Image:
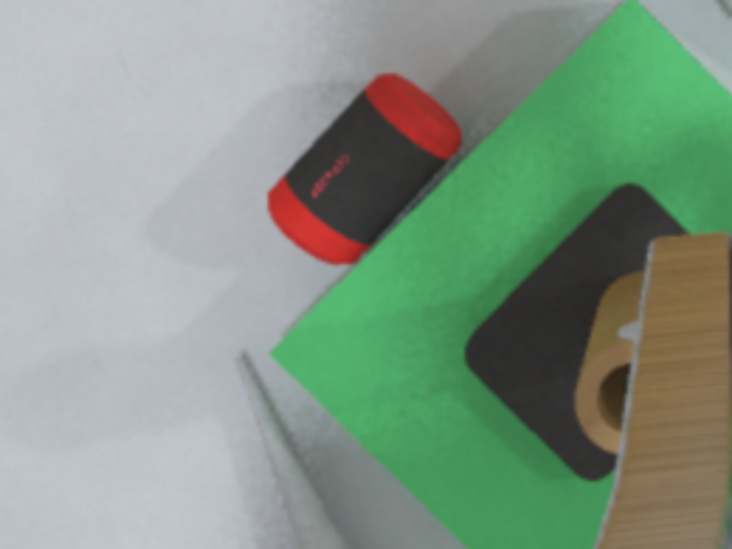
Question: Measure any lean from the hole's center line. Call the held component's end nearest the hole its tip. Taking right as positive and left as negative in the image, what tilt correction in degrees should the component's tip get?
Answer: 17°

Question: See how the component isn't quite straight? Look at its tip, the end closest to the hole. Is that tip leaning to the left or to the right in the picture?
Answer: Left

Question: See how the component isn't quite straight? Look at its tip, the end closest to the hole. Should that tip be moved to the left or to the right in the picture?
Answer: Right

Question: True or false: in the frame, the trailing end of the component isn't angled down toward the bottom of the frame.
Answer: True

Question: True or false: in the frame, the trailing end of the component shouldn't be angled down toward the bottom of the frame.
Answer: False

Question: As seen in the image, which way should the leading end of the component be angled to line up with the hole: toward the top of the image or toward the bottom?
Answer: top

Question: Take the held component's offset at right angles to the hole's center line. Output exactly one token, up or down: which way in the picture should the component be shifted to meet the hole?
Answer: down

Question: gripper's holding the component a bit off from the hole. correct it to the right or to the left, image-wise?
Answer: to the right
